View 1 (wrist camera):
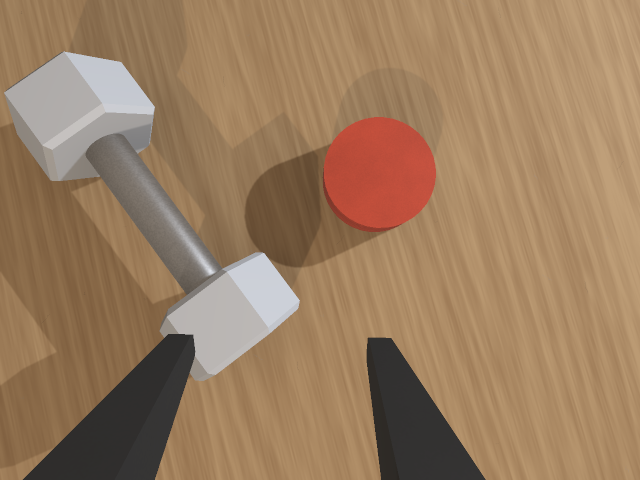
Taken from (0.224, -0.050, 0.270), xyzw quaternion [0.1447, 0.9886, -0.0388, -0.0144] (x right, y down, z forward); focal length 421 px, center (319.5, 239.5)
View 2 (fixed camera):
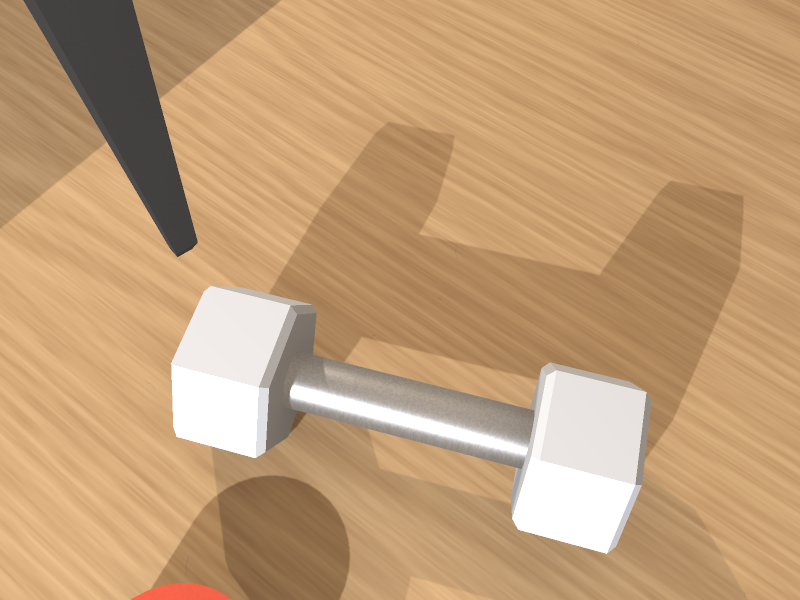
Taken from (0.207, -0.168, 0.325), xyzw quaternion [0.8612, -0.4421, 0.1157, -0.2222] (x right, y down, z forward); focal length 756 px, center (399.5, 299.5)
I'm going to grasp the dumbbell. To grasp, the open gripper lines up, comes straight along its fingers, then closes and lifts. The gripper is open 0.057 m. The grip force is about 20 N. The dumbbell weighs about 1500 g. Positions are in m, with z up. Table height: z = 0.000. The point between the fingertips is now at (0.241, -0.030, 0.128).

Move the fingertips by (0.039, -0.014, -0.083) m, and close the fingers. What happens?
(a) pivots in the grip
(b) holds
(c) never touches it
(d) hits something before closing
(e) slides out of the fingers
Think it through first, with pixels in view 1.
Open fingertips: (160, 312) and (268, 314)
Their height above the table: 0.045 m
Way in: a finger hits the dumbbell at (264, 329).
Answer: d

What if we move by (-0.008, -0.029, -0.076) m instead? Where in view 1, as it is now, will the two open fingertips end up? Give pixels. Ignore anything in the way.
(236, 259) and (346, 261)

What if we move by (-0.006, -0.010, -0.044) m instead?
(229, 301) and (360, 303)

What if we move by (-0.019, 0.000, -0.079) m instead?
(272, 307) and (382, 309)

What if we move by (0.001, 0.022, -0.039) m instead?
(233, 380) and (369, 382)

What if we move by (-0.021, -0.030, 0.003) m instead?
(231, 237) and (403, 241)

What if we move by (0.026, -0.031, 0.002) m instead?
(91, 276) and (265, 279)

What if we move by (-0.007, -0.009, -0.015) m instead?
(217, 308) and (371, 310)

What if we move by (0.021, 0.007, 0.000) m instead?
(137, 381) and (312, 384)
